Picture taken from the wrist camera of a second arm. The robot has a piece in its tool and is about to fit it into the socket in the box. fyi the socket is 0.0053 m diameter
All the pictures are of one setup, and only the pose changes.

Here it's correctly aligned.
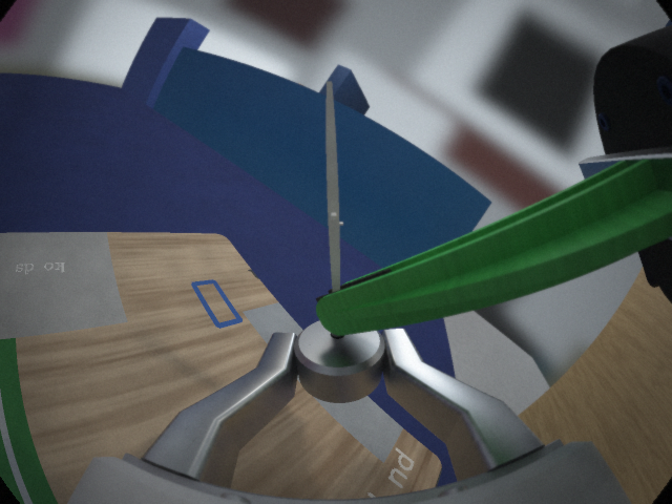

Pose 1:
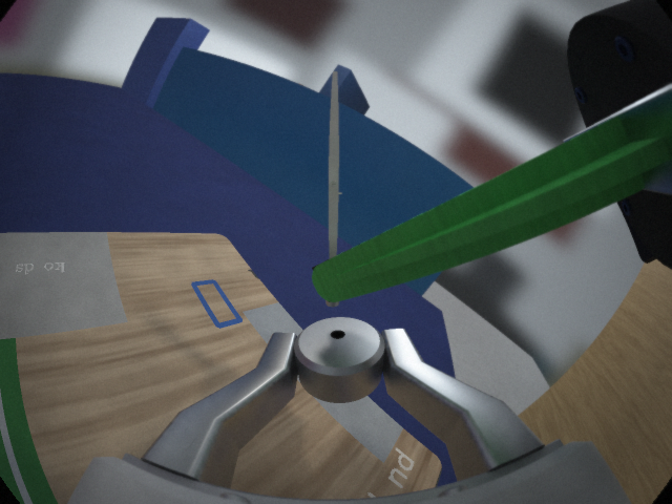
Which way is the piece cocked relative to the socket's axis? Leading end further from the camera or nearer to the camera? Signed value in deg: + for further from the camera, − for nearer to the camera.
-3.6
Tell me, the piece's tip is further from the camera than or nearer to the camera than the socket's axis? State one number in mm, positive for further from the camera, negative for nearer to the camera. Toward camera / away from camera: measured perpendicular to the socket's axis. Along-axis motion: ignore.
6.8
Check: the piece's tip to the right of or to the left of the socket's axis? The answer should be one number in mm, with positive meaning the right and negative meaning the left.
-1.4
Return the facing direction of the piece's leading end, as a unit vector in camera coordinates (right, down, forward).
[-0.01, 0.97, 0.25]

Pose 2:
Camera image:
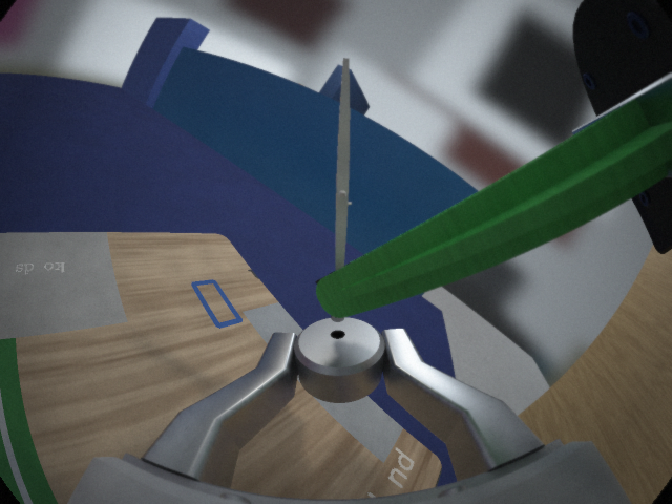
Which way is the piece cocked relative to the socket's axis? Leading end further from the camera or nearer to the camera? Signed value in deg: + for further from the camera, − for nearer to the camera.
2.2
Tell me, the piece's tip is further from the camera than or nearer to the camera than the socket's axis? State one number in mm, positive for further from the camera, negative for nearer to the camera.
0.0
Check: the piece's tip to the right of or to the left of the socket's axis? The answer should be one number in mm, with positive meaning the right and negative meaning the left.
0.1
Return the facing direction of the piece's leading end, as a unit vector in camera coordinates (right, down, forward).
[-0.03, 0.94, 0.35]

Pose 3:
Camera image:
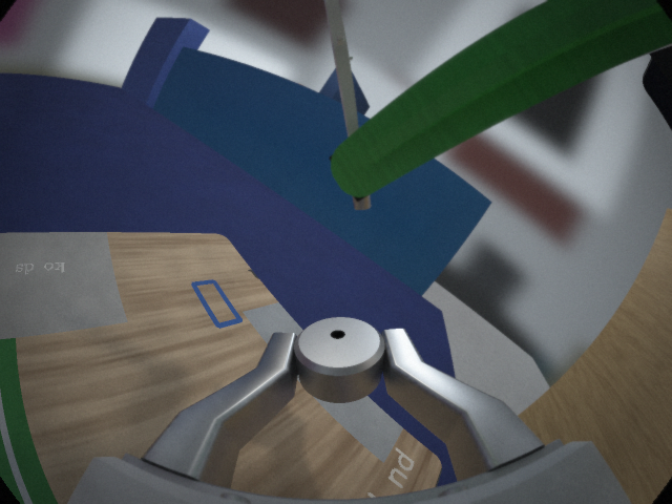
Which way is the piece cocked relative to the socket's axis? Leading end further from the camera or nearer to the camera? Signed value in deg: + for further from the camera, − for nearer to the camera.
9.6
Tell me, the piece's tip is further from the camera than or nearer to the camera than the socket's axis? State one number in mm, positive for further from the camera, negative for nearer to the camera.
-5.2
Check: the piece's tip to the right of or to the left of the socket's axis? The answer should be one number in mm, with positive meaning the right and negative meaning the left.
8.0
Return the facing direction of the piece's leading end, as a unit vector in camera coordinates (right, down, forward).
[0.15, 0.88, 0.46]

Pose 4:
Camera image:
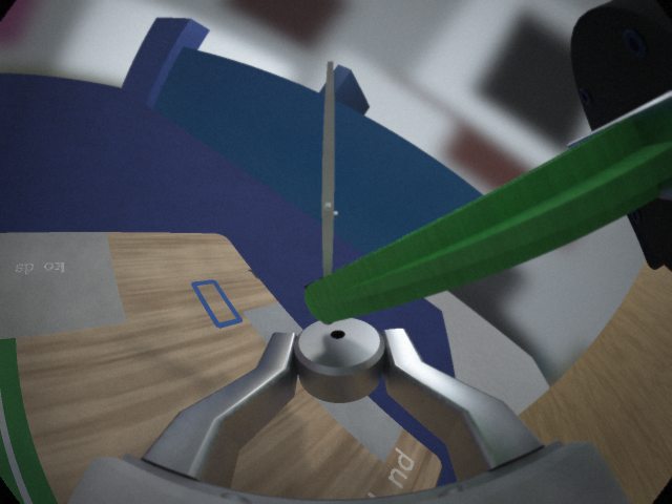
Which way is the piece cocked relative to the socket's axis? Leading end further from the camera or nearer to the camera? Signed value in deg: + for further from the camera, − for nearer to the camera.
7.1
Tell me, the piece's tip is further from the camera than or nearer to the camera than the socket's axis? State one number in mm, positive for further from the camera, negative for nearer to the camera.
2.3
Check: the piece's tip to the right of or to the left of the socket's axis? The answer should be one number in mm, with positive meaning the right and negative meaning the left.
-3.3
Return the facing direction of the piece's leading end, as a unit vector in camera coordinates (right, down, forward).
[-0.02, 0.90, 0.43]

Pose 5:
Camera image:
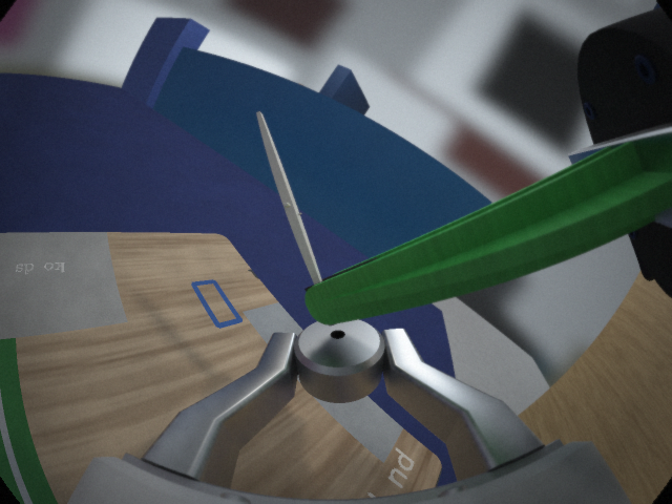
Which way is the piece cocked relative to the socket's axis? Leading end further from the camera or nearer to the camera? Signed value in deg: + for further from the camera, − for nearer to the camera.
-15.3
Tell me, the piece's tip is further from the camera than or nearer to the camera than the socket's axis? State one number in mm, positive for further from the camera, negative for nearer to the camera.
0.7
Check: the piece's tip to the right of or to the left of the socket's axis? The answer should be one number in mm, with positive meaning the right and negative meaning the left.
-1.2
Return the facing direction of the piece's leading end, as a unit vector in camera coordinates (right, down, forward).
[0.34, 0.94, 0.05]

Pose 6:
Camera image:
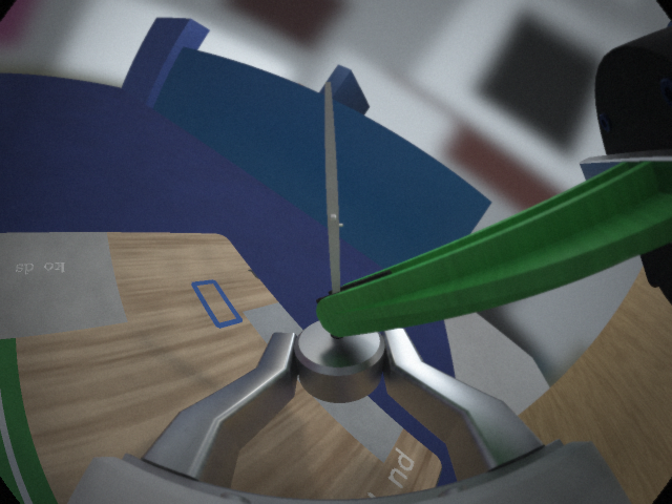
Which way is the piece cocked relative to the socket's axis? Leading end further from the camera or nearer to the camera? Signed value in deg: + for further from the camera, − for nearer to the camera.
0.4
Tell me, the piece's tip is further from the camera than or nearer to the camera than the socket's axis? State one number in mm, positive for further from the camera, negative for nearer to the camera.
-0.1
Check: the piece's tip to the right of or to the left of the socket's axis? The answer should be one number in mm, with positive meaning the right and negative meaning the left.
0.1
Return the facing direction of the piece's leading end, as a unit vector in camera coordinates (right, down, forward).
[0.04, 0.95, 0.32]

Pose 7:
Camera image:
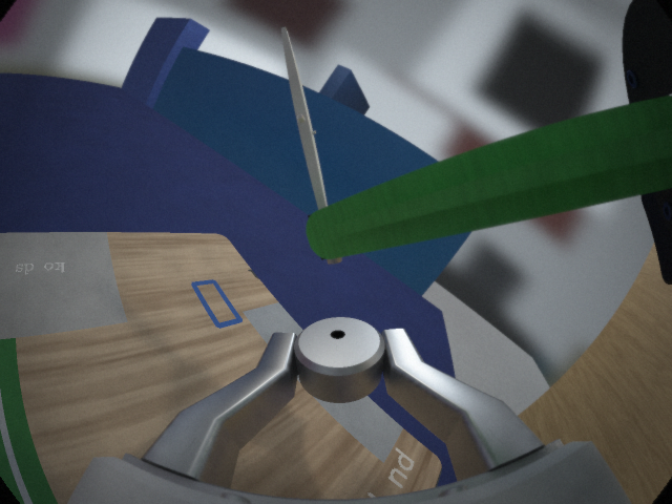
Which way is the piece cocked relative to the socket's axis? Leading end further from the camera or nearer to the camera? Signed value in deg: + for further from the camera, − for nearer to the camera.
-7.5
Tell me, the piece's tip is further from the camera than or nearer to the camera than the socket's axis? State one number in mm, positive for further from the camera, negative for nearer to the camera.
-1.6
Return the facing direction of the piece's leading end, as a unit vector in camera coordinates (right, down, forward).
[0.21, 0.96, 0.18]
